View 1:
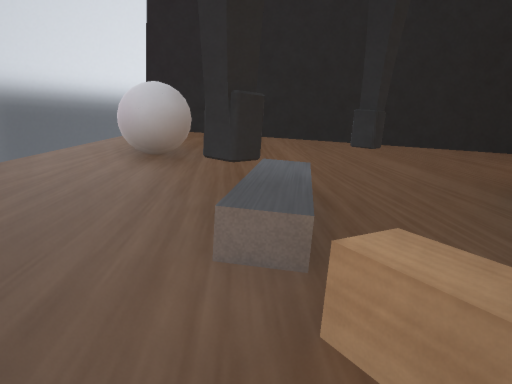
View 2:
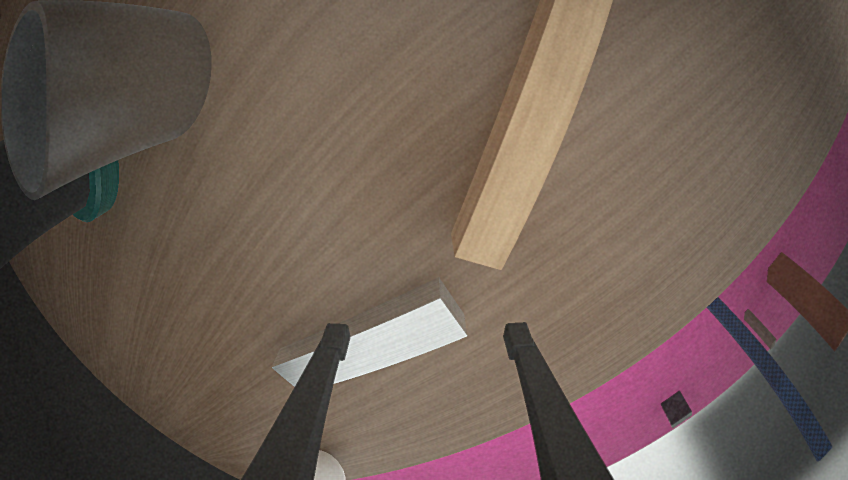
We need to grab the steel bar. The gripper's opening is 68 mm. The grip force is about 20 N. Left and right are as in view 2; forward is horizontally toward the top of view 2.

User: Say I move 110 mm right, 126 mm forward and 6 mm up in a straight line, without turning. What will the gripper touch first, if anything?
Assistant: Nothing
